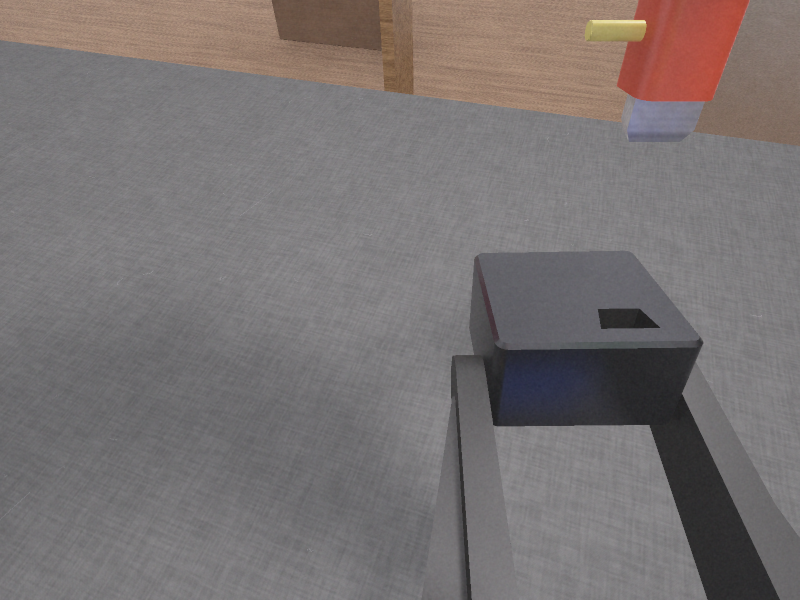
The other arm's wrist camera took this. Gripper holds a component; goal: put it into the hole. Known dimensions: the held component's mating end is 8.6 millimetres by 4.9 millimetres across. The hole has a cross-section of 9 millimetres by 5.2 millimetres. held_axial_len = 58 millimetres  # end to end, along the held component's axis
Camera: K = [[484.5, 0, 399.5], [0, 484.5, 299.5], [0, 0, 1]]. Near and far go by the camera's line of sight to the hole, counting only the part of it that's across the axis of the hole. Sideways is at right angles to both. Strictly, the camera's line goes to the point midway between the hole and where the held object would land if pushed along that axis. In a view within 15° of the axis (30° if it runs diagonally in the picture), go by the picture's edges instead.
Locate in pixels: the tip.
[648, 137]

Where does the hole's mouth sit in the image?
[624, 318]

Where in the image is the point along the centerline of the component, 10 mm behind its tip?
[674, 53]

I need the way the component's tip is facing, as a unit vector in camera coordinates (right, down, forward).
[-0.01, 0.80, 0.60]

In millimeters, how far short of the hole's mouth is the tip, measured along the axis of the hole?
26.8 mm

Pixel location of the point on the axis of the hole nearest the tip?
[675, 146]

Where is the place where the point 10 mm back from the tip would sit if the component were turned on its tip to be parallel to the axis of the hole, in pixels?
[670, 53]

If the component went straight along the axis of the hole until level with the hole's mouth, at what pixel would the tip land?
[604, 303]

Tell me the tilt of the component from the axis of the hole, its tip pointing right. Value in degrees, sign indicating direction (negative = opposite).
-3

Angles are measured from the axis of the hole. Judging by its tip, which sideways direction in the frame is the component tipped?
Left

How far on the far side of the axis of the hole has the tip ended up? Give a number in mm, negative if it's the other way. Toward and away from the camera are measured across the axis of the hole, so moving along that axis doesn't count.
2.9

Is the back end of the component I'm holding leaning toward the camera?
Yes.

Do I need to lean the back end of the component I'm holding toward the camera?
No.

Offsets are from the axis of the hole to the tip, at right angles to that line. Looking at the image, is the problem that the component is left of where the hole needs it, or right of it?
It's left of it.
